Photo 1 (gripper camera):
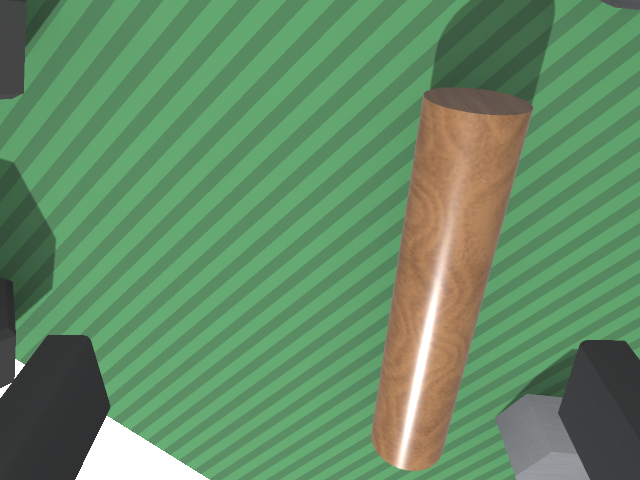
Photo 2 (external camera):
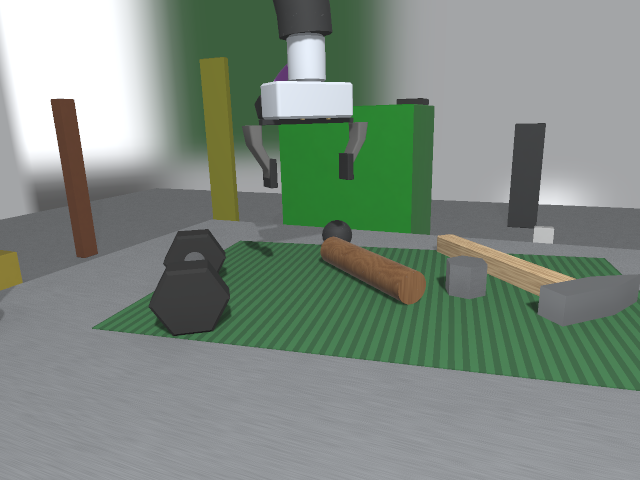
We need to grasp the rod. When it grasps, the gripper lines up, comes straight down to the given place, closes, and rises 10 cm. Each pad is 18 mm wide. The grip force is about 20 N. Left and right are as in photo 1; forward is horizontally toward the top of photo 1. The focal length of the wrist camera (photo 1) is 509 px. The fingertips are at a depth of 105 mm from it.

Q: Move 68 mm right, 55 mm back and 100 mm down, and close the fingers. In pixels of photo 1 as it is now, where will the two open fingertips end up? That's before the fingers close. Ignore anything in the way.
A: [378, 302] and [604, 303]

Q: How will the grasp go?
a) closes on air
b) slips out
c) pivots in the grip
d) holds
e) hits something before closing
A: d

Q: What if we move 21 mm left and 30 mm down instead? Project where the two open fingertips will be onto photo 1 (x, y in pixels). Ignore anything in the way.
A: [68, 288] and [438, 291]

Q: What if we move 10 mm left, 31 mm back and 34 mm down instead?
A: [137, 366] and [461, 370]

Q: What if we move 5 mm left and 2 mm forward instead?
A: [75, 367] and [543, 372]

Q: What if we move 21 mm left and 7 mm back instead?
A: [12, 395] and [458, 401]

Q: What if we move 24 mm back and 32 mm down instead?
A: [164, 355] and [501, 359]

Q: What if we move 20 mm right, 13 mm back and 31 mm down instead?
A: [228, 327] and [582, 331]

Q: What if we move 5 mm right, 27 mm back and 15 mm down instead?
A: [166, 409] and [539, 414]
